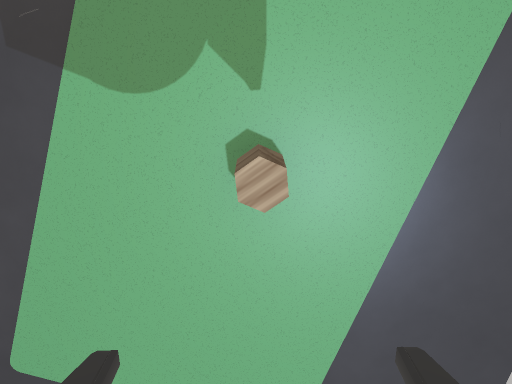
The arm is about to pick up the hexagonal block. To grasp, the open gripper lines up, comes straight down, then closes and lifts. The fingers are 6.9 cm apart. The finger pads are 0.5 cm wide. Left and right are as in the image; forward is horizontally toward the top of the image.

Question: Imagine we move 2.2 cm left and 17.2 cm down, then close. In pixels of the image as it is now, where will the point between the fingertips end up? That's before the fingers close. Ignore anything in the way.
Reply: (222, 172)

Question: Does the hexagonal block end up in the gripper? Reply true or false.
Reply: false

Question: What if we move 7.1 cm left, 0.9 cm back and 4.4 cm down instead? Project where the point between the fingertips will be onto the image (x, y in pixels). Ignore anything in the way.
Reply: (61, 288)

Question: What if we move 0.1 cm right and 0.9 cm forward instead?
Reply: (260, 326)
